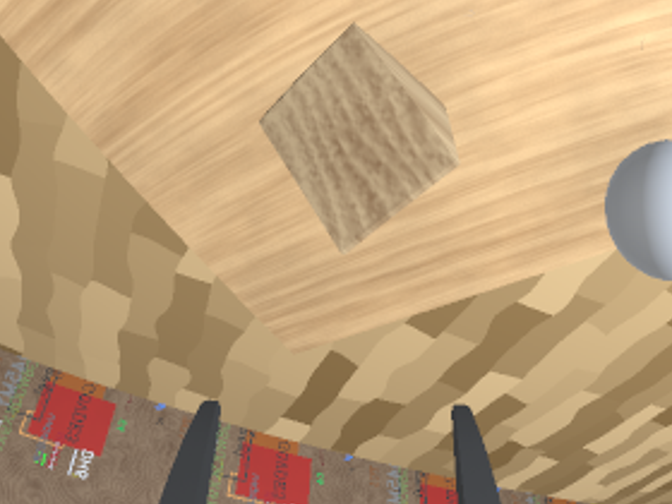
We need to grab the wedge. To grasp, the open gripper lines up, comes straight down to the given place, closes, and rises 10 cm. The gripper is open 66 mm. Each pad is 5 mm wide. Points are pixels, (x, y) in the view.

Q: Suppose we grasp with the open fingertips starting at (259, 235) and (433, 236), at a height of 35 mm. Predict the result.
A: It slips out as the fingers close.
